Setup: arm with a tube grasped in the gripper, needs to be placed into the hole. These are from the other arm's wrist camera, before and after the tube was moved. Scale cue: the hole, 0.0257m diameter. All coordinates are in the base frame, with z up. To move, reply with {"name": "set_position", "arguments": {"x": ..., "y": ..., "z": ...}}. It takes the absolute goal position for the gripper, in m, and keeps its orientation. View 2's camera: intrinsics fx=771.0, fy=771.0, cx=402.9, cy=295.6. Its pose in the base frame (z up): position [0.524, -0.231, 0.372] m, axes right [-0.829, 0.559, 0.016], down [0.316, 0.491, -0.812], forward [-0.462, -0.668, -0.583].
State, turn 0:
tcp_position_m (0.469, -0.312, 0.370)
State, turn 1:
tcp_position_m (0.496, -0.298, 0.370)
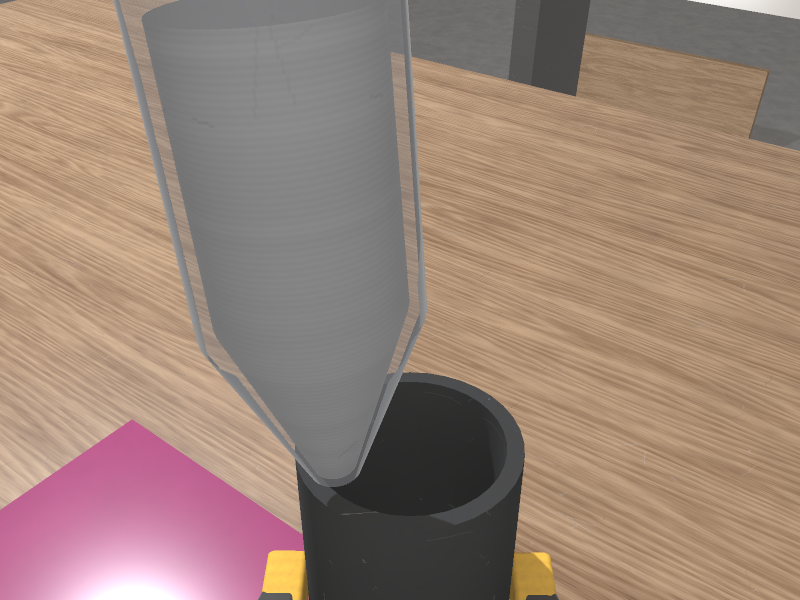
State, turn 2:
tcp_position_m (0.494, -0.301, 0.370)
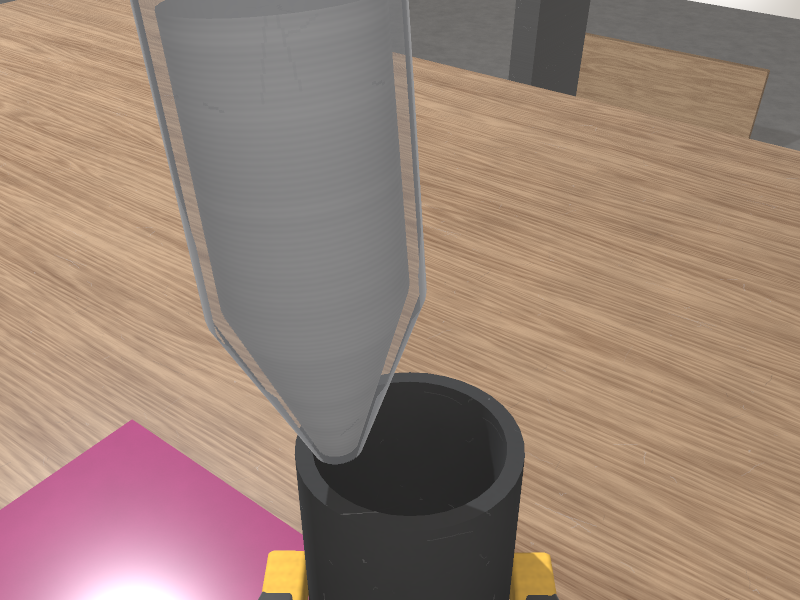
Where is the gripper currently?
(0.494, -0.301, 0.370)
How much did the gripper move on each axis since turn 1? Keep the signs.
(-0.002, -0.003, 0.000)
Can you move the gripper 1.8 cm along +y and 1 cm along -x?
{"name": "set_position", "arguments": {"x": 0.484, "y": -0.283, "z": 0.370}}
